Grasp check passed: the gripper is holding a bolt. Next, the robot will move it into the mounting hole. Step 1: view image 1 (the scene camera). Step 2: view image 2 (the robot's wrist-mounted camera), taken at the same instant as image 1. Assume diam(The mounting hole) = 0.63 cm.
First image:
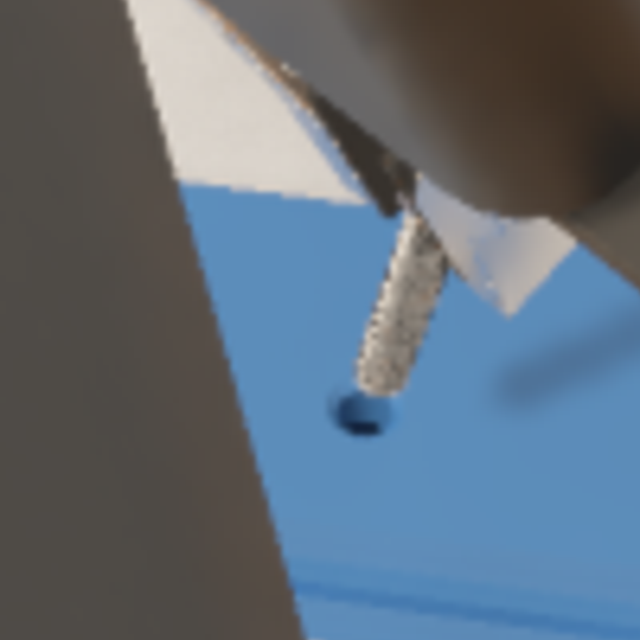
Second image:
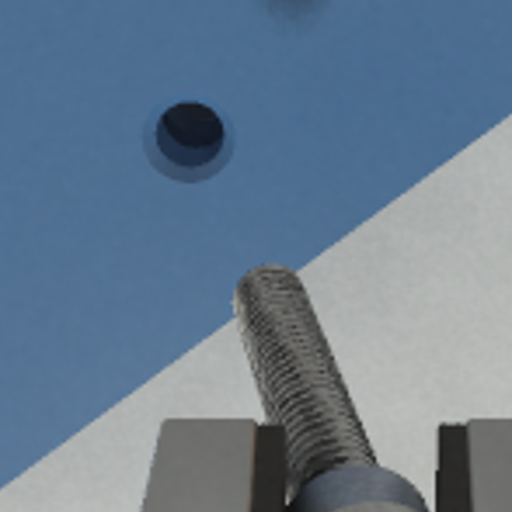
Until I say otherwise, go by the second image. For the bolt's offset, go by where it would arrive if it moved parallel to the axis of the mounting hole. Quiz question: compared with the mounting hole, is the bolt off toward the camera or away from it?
Away from it
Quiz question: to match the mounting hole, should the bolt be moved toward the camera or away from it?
Toward it
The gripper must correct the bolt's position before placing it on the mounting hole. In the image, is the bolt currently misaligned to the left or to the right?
To the right
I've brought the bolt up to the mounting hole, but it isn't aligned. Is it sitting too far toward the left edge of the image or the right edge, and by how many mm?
The right edge, 9.5 mm
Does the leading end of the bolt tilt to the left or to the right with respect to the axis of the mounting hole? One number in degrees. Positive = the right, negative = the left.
-11
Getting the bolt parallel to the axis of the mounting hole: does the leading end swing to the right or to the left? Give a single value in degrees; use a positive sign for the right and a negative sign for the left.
11
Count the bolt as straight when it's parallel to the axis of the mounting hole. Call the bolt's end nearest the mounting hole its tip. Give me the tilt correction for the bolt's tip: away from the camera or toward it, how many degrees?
Toward the camera, 3°
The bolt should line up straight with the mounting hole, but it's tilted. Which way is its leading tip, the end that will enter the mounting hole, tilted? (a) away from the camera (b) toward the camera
a
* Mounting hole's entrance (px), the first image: [365, 407]
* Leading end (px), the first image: [380, 373]
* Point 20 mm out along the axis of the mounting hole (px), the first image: [371, 292]
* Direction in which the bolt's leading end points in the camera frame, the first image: [-0.12, 0.58, 0.80]
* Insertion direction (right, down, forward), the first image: [0.02, 0.69, 0.72]
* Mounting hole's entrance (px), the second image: [188, 138]
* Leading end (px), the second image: [268, 297]
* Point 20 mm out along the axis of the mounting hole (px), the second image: [162, 218]
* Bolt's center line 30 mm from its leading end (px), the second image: [335, 487]
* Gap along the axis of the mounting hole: 19.8 mm
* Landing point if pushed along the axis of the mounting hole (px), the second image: [280, 208]
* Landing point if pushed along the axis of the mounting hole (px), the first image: [374, 486]
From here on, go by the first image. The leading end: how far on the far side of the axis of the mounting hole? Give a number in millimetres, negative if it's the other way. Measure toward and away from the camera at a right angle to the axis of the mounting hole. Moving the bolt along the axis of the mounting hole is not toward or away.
-10.5
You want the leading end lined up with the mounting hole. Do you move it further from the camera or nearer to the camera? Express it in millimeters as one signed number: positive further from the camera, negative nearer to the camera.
10.5
